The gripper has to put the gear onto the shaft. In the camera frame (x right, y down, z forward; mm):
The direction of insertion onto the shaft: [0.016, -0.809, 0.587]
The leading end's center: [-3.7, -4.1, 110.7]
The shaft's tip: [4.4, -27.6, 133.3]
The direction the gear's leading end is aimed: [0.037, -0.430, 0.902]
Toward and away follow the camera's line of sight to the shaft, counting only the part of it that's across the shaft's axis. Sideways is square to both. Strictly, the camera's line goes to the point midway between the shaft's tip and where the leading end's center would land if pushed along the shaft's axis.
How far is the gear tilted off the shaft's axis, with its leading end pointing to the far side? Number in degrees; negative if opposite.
29
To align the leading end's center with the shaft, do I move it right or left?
right
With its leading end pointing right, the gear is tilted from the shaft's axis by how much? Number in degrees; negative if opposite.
2
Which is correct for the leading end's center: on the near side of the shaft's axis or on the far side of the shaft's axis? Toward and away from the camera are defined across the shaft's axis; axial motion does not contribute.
near side
